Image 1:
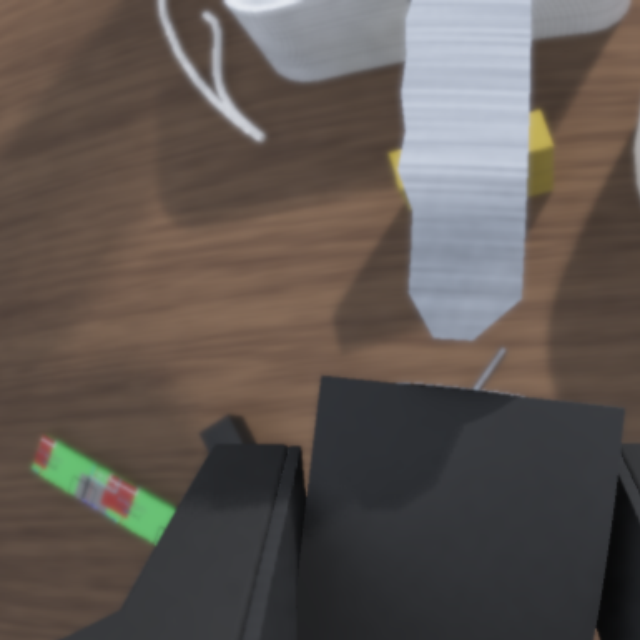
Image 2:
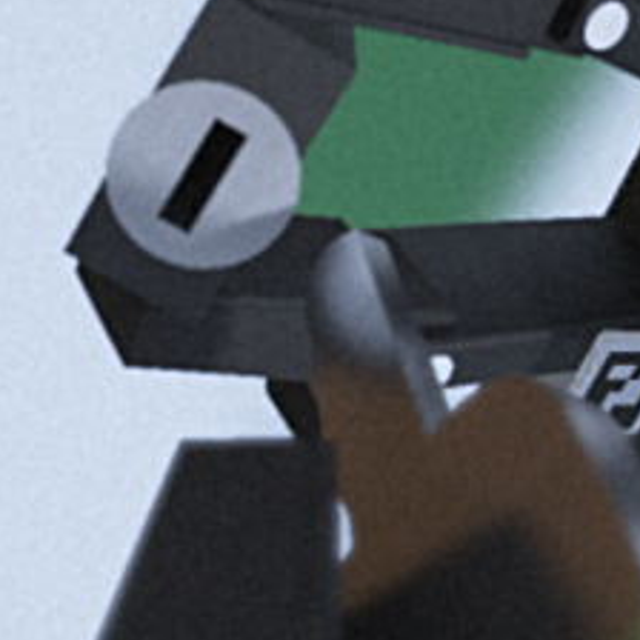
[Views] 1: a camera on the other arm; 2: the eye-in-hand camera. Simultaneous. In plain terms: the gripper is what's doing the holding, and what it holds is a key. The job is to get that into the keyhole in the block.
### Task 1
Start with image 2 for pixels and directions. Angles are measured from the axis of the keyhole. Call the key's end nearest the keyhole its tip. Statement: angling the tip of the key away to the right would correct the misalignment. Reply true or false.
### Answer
true
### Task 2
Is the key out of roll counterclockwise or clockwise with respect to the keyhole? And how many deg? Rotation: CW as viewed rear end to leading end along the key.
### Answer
2.9° counterclockwise
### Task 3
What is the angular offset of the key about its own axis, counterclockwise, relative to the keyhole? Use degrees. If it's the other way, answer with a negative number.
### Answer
2.9
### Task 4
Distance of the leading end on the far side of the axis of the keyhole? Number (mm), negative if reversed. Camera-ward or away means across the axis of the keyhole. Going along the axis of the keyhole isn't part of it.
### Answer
4.2
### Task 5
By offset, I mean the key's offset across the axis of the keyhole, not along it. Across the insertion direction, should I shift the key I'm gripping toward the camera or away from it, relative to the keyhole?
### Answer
I should shift it toward the camera.
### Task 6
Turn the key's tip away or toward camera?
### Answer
away
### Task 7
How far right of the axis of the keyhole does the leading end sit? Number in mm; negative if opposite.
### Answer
10.9
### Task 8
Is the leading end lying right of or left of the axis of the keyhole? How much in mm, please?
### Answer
10.9 mm right
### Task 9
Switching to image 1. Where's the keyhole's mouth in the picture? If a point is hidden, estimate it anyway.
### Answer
(465, 394)
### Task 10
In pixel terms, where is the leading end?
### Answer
(454, 338)
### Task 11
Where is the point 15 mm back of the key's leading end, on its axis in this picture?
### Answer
(464, 126)
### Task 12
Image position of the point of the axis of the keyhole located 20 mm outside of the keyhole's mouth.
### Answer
(488, 175)
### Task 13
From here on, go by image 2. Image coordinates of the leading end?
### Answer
(333, 265)
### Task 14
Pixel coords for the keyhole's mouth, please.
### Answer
(202, 176)
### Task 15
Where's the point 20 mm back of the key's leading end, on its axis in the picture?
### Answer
(381, 422)
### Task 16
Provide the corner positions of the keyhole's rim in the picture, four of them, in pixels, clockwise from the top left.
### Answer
(215, 116), (249, 136), (188, 235), (156, 216)
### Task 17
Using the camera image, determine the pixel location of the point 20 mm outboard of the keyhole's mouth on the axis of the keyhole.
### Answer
(167, 275)
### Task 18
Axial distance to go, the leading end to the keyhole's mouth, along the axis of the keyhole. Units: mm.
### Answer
3.0 mm
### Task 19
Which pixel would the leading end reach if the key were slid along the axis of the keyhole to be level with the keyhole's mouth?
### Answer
(333, 250)
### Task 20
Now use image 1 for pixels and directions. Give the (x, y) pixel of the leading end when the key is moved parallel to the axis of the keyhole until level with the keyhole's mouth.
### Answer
(449, 381)
